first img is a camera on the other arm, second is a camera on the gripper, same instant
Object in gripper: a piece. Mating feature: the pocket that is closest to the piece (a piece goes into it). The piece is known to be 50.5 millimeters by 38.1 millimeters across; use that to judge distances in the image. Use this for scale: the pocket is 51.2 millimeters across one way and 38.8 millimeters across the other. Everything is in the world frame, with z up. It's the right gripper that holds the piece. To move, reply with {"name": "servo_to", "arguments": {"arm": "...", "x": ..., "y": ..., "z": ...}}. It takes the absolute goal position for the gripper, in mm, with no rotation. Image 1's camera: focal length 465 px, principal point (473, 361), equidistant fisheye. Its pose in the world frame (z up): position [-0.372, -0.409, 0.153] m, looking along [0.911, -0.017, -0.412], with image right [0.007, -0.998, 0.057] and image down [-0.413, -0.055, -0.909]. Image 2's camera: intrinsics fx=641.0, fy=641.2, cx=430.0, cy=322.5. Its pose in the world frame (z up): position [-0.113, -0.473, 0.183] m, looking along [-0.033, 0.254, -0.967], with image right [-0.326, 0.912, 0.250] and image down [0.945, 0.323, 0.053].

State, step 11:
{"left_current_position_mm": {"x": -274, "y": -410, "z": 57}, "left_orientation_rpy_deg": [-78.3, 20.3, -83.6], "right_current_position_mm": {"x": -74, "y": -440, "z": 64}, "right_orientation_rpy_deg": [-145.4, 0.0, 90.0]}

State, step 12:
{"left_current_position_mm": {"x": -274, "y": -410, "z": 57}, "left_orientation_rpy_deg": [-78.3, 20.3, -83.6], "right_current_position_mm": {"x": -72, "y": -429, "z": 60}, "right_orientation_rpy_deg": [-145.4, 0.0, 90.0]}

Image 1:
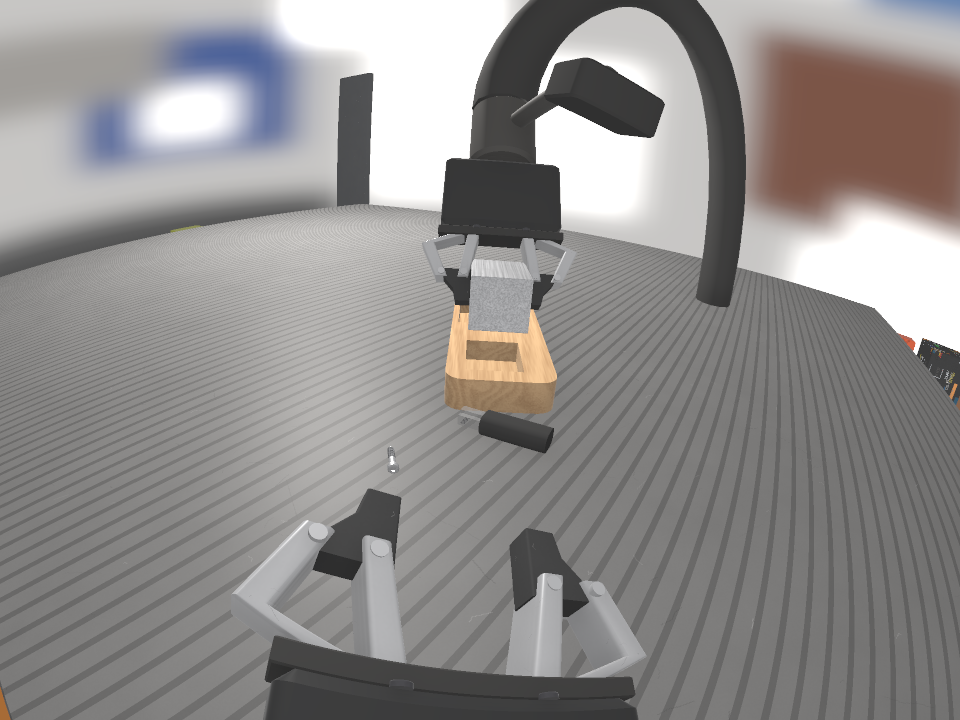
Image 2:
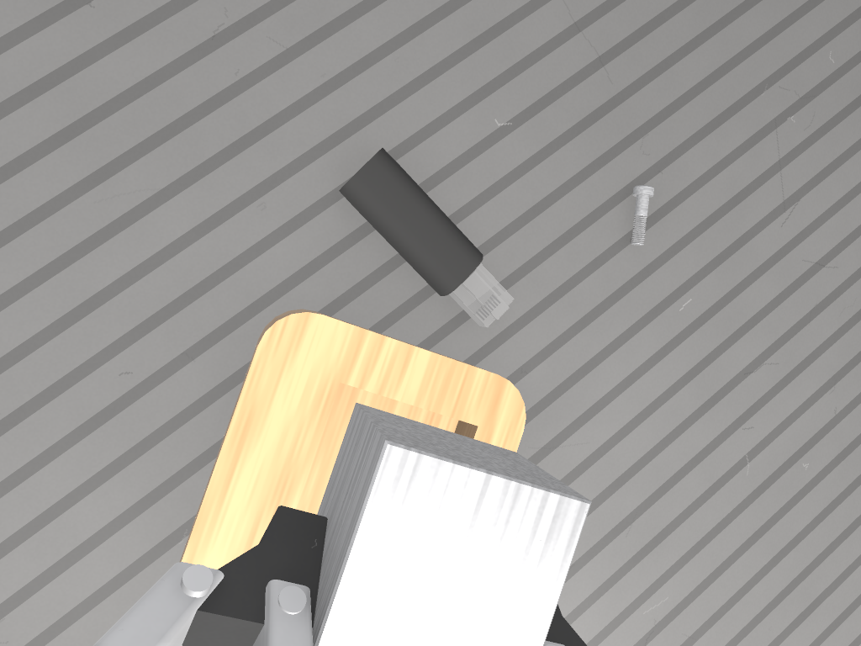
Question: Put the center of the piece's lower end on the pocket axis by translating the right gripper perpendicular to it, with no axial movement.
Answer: {"name": "servo_to", "arguments": {"arm": "right", "x": -72, "y": -429, "z": 60}}
